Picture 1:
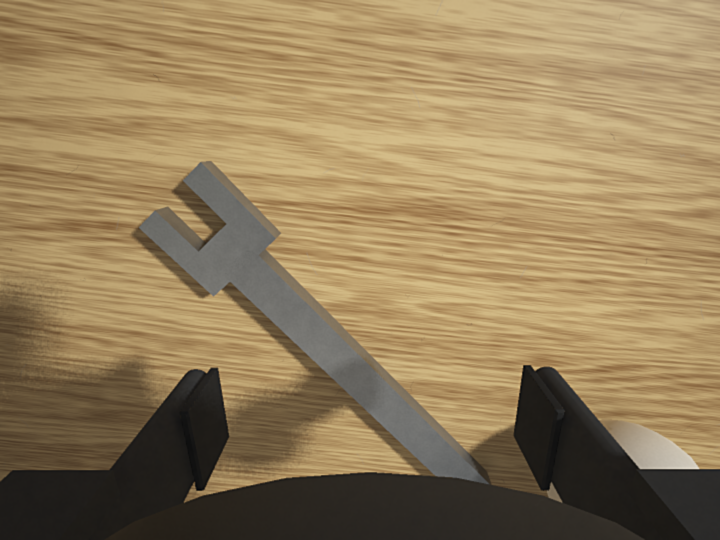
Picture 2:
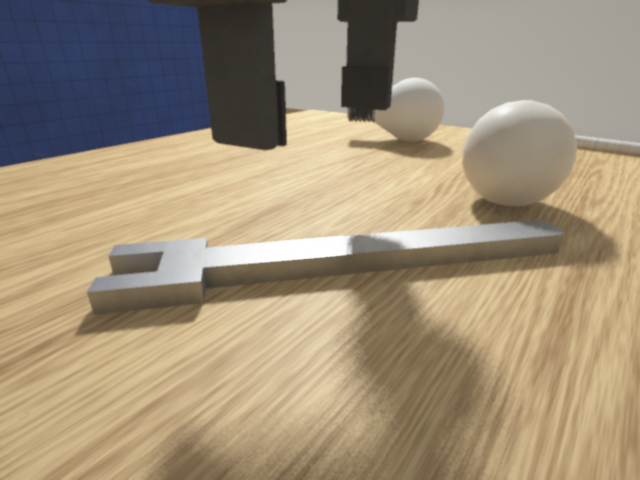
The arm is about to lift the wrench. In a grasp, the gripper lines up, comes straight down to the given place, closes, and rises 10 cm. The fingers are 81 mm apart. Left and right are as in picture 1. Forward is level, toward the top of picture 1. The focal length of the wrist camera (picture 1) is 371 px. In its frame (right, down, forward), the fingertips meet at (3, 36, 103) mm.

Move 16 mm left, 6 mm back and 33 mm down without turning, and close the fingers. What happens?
The fingers miss it, and close on air.
